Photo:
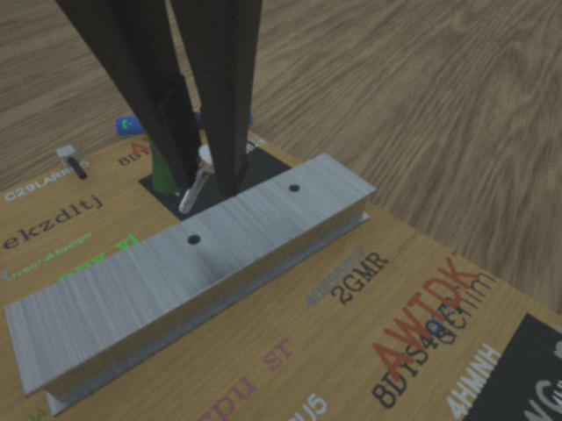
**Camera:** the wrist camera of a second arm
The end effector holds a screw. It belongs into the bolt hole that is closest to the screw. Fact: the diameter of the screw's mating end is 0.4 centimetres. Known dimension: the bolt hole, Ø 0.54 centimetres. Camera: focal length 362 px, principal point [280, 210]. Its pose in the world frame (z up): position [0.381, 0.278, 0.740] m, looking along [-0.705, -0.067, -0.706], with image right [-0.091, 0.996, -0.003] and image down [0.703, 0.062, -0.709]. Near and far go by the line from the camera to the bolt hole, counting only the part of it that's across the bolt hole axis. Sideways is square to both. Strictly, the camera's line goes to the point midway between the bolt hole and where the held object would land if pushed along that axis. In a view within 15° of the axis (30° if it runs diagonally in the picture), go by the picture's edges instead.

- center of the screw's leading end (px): [183, 209]
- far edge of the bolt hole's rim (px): [192, 234]
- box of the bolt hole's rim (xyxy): [187, 234, 200, 244]
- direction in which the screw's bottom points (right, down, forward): [-0.49, 0.60, 0.64]
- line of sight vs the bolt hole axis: 42.4°
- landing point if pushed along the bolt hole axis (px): [190, 233]
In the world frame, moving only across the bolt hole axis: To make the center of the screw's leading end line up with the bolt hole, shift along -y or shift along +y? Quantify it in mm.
2.3 mm +y
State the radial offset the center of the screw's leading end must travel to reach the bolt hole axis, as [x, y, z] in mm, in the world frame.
[2.9, 2.3, 0.0]
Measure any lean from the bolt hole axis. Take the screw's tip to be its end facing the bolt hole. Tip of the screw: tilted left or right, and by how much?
Left by 26.7°
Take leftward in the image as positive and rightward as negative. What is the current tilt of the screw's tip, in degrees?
26.7°
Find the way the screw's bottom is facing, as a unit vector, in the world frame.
[0.01, -0.49, -0.87]
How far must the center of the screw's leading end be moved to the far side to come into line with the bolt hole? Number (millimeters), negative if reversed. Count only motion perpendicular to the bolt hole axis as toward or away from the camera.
-3.7
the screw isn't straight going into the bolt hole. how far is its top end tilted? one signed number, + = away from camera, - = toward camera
-13.1°
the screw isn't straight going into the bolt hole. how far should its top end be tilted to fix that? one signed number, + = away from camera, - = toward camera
+13.1°
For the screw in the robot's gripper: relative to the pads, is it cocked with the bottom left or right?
left
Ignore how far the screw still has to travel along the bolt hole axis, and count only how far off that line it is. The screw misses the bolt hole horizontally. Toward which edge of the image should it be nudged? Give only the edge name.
right
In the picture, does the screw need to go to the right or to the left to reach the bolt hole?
It needs to go to the right.
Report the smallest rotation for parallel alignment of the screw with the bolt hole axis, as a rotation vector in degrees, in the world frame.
[29, 1, 0]
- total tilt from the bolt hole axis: 29.5°
